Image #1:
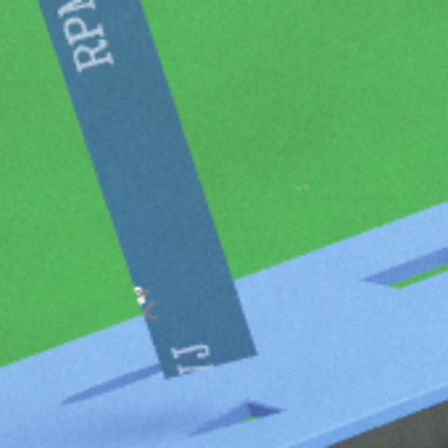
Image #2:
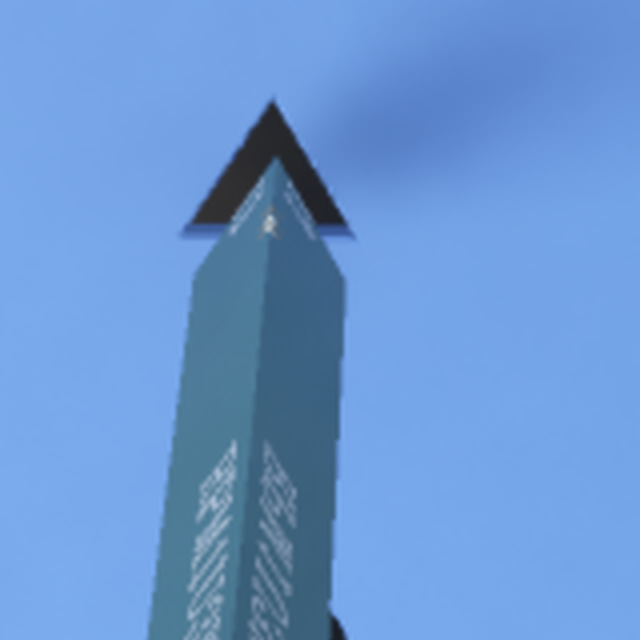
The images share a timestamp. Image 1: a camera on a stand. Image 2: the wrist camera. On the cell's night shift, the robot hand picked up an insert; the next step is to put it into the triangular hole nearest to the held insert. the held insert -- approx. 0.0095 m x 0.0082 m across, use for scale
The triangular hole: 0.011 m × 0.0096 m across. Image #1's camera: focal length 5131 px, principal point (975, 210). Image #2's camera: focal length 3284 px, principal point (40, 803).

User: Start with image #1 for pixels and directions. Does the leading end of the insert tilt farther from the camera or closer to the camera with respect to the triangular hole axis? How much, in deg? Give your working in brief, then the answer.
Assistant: Leading end at (216, 359)
30 mm back along its center line: (120, 70)
If it were straight, that would be at (123, 67)
The difference has a component of 1.4 px closer to the camera
At about 1.41 px/mm, that's 1.4 / 1.41 = 1.0 mm
Its rear end leans asin(1.0 / 30) = 2° that way, so its leading end points farther from the camera
=> farther, 2 degrees
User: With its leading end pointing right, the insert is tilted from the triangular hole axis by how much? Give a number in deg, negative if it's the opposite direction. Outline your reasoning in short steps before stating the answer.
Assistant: Leading end at (216, 359)
30 mm back along its center line: (120, 70)
If it were straight, that would be at (123, 67)
The difference has a component of 4.0 px left
At about 10.51 px/mm, that's 4.0 / 10.51 = 0.4 mm
Its rear end leans asin(0.4 / 30) = 1° that way, so its leading end points right
=> 1
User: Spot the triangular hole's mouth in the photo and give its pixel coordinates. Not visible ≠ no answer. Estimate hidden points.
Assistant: (235, 416)
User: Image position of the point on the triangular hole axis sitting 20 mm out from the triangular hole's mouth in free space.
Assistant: (174, 224)
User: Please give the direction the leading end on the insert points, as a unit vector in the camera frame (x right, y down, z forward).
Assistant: [0.27, 0.93, 0.24]
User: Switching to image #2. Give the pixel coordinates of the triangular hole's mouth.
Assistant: (270, 192)
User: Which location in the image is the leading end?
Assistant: (272, 238)
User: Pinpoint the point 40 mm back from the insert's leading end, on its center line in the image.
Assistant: (240, 592)
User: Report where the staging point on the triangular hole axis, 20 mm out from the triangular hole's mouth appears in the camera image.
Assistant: (264, 352)
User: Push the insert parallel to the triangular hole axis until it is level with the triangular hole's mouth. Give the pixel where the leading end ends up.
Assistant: (273, 192)
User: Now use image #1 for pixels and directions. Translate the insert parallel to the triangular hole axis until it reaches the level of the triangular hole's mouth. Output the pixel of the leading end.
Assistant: (234, 416)
